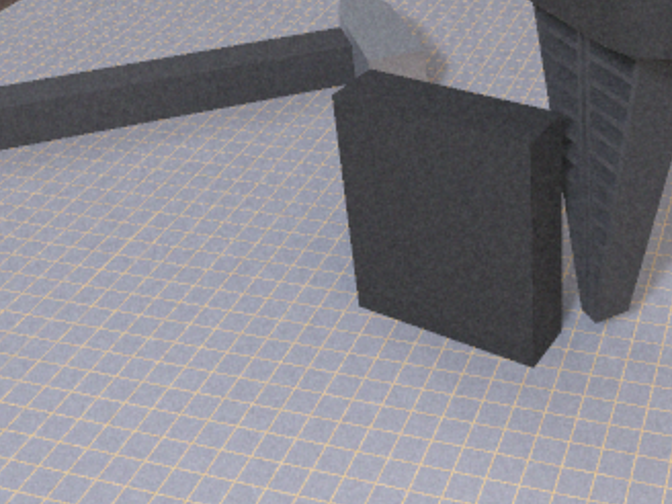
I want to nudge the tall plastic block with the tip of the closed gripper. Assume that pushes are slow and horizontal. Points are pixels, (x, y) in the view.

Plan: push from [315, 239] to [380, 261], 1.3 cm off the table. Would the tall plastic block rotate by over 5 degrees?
No.

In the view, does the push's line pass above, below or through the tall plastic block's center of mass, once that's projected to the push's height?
Through it

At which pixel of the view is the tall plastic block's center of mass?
[451, 218]

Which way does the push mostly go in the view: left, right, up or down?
right
